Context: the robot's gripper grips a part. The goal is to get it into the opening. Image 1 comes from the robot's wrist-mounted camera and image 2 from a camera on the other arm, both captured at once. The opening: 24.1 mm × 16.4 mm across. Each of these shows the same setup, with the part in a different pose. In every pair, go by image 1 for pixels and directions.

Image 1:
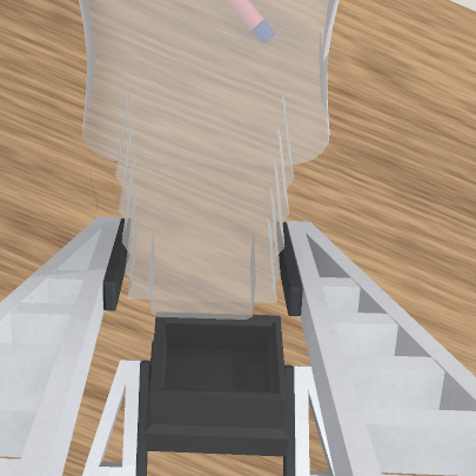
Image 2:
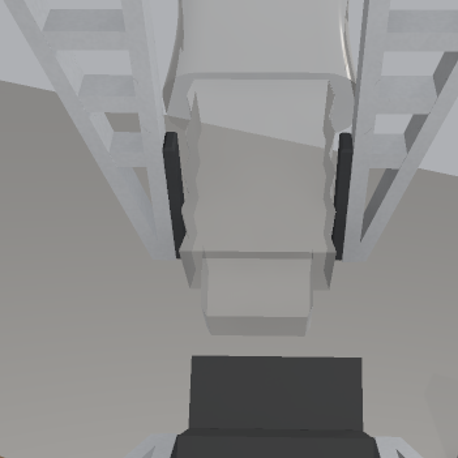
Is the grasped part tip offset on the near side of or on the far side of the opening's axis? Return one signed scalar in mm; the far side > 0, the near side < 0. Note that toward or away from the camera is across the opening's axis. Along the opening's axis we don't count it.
7.2
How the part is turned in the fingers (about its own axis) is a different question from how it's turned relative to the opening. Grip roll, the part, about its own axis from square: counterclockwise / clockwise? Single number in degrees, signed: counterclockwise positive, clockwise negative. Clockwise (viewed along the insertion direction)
0.0
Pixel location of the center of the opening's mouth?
(218, 353)
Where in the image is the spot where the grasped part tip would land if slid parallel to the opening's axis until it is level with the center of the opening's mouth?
(201, 324)

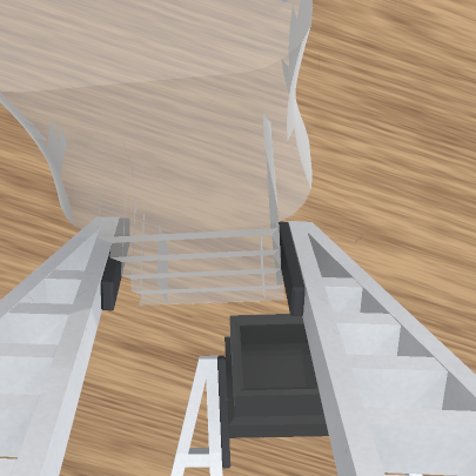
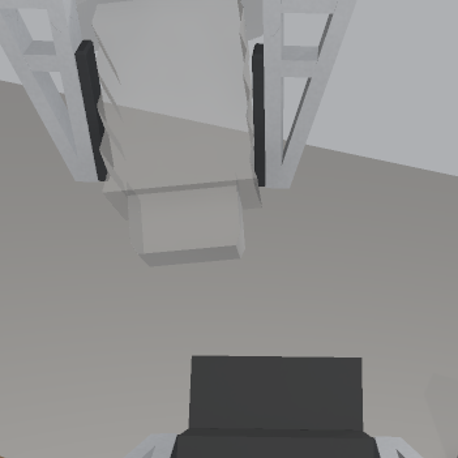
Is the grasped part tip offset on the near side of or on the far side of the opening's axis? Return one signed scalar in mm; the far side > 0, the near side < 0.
4.5
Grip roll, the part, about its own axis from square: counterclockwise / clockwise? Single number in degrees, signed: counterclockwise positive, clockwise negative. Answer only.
1.2
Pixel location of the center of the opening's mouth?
(291, 352)
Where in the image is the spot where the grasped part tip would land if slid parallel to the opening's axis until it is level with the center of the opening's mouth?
(219, 331)

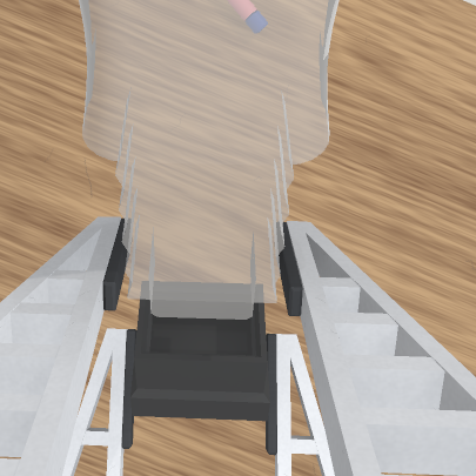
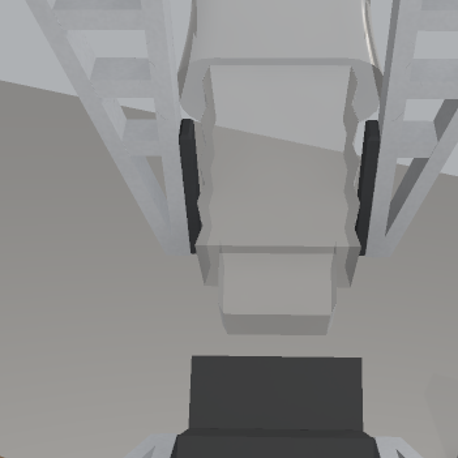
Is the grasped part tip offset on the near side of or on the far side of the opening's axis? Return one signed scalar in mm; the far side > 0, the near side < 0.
0.0
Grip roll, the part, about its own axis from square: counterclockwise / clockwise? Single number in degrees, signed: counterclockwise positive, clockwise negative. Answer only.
0.0
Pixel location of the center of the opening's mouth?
(201, 319)
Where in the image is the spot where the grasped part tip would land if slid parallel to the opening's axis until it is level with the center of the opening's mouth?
(201, 319)

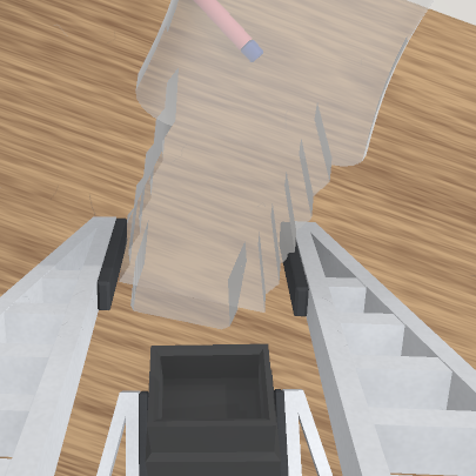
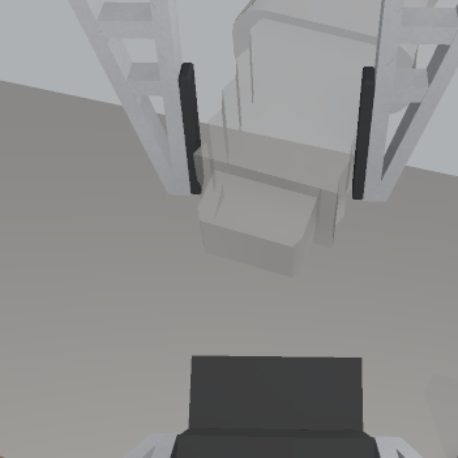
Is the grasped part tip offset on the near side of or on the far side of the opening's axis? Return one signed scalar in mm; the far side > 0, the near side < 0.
5.1
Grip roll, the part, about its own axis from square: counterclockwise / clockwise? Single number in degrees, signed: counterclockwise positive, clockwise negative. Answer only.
0.8
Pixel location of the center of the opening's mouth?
(210, 383)
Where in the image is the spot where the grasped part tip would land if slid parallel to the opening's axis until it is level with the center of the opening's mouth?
(184, 365)
